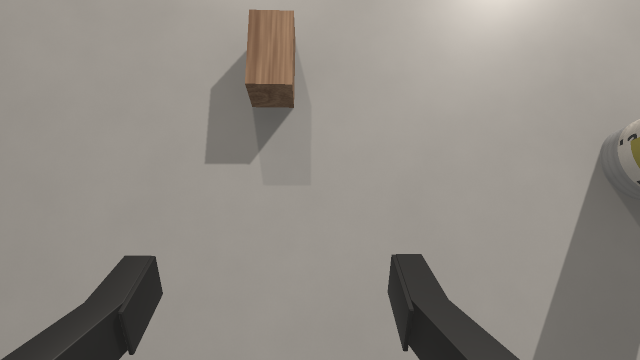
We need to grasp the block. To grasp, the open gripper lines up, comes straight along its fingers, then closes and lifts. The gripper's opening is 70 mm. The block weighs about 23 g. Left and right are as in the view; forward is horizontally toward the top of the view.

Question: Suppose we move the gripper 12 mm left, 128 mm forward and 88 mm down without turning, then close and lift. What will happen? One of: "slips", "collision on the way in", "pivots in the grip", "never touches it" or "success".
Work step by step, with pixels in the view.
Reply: Open fingertips: [213, 59] and [330, 60]
Their height above the table: 18 mm
Way in: clear.
The fingers overlap it by 22 mm from their tips.
Width at the pads: 26 mm
Once gripped, the pads press on it head-on.
Weight: about 23 g
Center of mass: [272, 60]
The pads can hold that.
Answer: success
